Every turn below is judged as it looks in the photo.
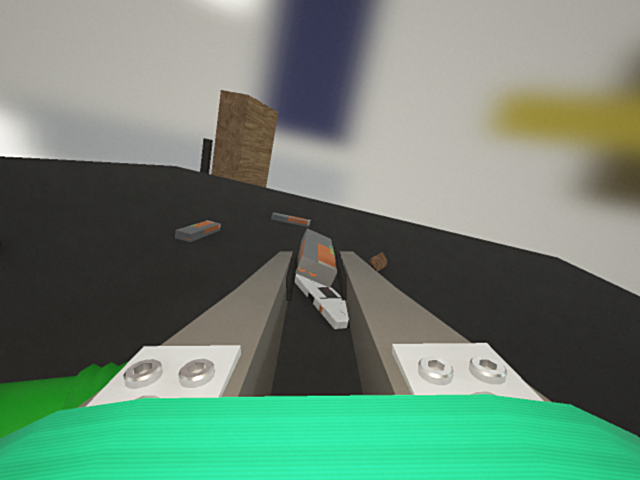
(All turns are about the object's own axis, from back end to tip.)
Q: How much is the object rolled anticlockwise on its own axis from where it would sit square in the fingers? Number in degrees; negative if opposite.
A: -25
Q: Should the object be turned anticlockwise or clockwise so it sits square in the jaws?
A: anticlockwise
